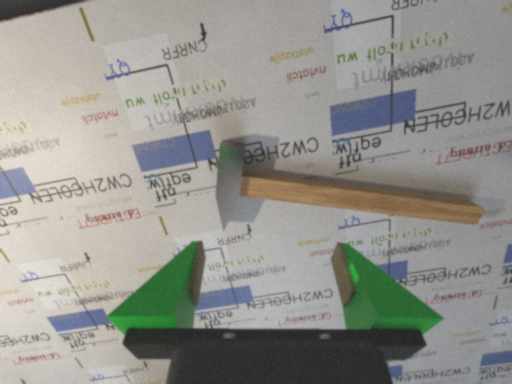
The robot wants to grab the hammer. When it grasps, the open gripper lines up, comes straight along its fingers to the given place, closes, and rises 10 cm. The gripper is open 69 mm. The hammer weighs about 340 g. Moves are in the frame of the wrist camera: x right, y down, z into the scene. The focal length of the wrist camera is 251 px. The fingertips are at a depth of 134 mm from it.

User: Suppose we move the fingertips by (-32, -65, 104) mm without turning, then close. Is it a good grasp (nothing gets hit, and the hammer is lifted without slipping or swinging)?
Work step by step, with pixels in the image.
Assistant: Open fingertips: (193, 155) and (266, 157)
Their height above the table: 11 mm
Way in: clear.
The fingers overlap it by 15 mm from their tips.
Width at the pads: 24 mm
Once gripped, the pads press on it head-on.
Weight: about 340 g
Center of mass: (251, 182)
The pads can hold that.
Answer: Yes

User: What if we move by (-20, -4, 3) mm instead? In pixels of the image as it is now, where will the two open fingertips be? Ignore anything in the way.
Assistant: (168, 240) and (295, 242)

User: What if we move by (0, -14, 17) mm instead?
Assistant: (209, 219) and (324, 221)

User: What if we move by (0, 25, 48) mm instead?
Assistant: (218, 268) and (313, 269)

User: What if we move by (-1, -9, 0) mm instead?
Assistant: (203, 231) and (332, 233)
